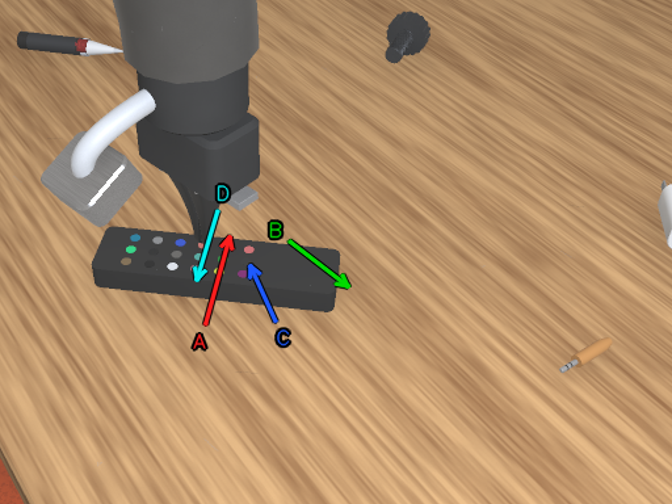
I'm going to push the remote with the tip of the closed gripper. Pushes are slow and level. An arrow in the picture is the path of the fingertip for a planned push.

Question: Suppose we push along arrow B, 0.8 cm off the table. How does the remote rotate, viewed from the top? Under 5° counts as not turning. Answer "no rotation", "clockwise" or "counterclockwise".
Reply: clockwise

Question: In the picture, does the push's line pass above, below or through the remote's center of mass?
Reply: Above it

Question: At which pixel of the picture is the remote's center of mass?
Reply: (217, 268)
